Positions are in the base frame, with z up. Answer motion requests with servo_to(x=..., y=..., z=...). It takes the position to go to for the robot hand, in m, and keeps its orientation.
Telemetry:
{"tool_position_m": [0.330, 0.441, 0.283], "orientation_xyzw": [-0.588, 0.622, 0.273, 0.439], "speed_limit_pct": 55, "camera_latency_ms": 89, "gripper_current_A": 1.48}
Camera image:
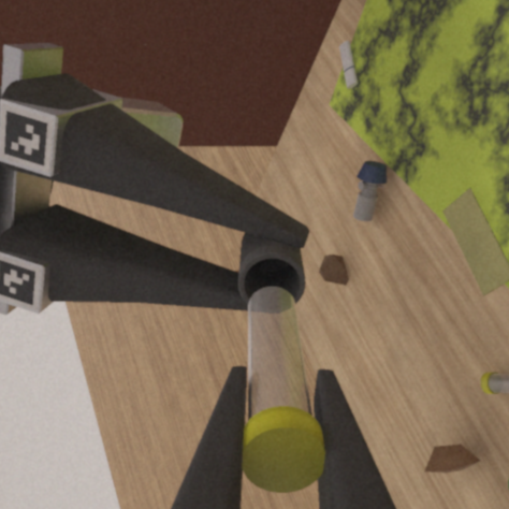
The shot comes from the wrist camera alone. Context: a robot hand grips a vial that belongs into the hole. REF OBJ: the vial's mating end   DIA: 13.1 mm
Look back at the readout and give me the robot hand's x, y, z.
[0.330, 0.441, 0.283]
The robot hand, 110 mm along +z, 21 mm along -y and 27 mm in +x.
servo_to(x=0.357, y=0.420, z=0.393)
